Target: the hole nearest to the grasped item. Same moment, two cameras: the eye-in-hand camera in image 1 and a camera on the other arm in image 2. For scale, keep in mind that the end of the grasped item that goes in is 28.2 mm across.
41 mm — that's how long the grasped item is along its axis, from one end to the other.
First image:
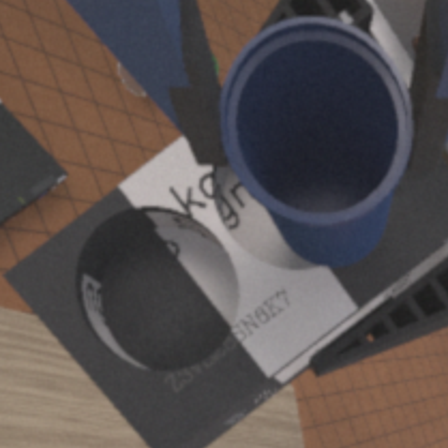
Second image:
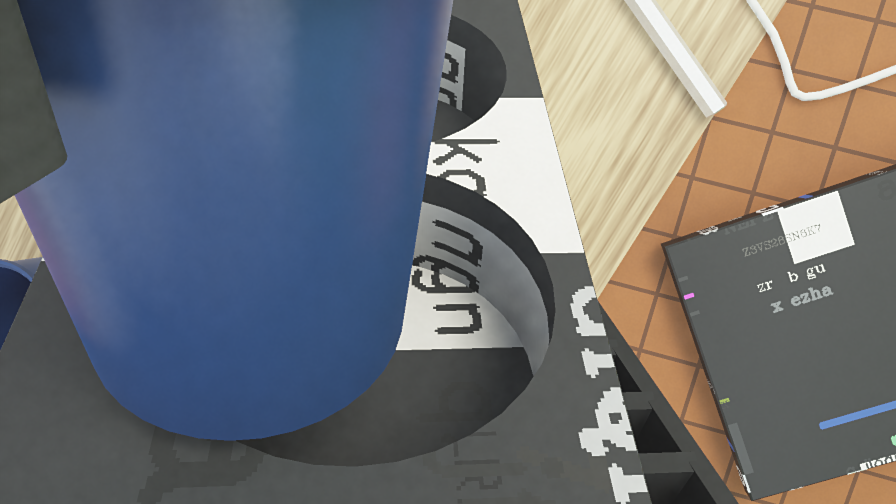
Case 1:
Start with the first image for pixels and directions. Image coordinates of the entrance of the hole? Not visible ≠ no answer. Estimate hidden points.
(292, 186)

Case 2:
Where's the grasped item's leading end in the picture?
(330, 208)

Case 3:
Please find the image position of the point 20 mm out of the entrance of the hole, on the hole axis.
(286, 151)

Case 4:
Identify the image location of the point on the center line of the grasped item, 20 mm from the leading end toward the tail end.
(325, 172)

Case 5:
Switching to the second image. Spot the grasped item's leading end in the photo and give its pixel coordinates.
(252, 308)

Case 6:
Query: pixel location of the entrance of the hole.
(360, 288)

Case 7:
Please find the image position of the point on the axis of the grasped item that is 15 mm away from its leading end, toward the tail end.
(236, 182)

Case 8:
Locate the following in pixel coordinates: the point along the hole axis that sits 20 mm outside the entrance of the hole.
(349, 124)

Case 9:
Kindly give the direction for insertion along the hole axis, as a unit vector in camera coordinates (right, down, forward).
[-0.04, 0.70, 0.71]

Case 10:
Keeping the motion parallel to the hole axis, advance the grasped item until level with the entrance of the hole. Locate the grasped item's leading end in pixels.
(256, 324)

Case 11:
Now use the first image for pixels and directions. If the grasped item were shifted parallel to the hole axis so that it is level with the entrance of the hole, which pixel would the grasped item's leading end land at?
(330, 211)

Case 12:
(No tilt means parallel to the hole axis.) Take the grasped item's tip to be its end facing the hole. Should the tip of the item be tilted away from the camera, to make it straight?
Yes

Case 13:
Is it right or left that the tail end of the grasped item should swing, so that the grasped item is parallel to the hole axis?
right

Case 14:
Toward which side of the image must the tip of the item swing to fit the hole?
Left

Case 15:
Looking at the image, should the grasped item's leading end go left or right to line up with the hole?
left

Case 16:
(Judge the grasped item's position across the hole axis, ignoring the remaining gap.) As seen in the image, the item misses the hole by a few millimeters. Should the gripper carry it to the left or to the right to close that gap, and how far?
To the left, 9.0 mm

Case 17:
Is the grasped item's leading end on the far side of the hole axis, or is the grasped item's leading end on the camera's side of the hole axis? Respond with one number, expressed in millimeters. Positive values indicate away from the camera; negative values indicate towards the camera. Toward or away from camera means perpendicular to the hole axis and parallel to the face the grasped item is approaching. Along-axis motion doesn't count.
-5.8

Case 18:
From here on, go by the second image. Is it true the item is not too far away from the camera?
Yes

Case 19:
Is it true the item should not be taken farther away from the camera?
No
